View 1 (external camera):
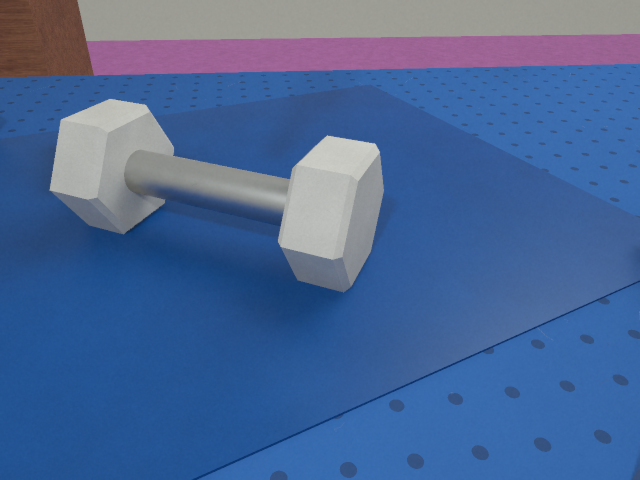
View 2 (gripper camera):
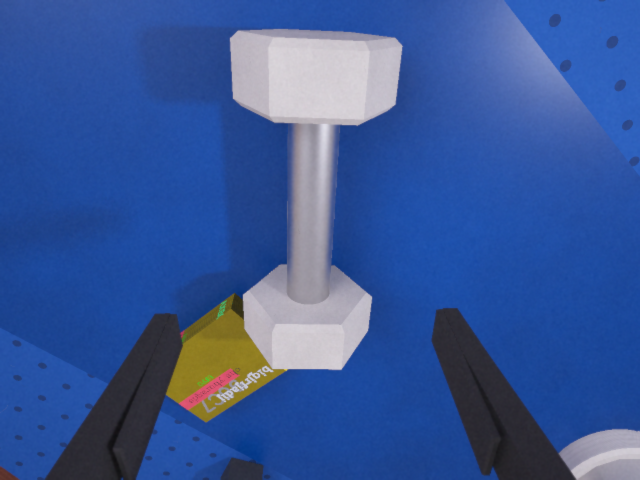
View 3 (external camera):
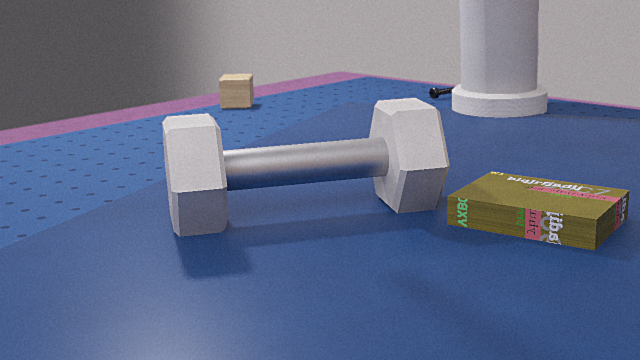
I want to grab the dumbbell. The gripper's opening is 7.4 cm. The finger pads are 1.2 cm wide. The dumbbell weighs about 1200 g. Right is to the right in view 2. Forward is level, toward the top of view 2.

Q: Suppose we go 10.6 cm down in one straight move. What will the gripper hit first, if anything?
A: Nothing
